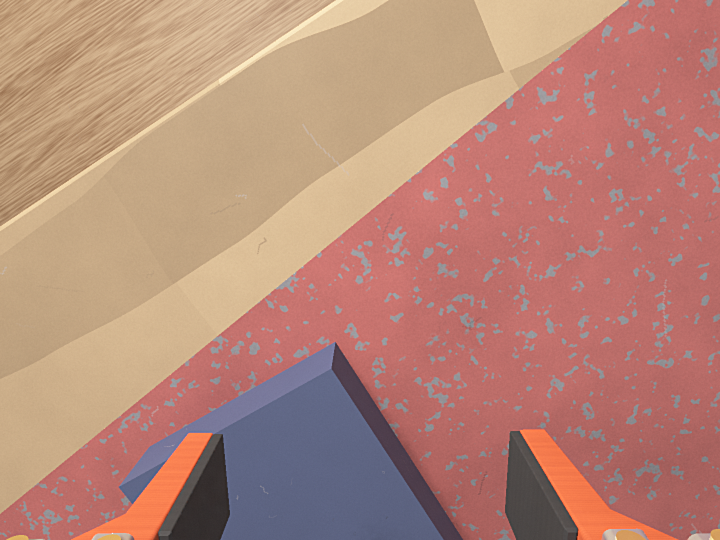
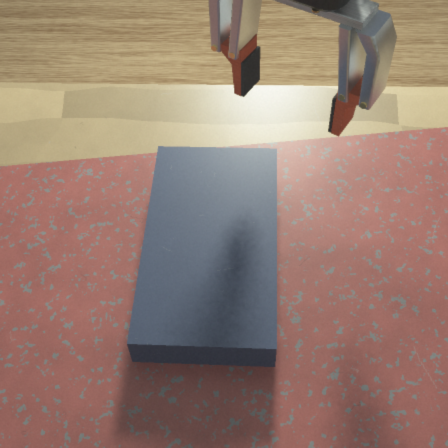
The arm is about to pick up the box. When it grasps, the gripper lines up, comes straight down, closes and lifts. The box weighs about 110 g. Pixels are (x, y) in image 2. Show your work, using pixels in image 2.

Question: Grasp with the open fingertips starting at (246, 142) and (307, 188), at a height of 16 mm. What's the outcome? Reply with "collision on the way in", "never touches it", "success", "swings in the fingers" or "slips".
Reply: Way in: clear.
The fingers overlap it by 10 mm from their tips.
They meet a corner or a slope.
That's too steep for friction to hold.
Answer: slips
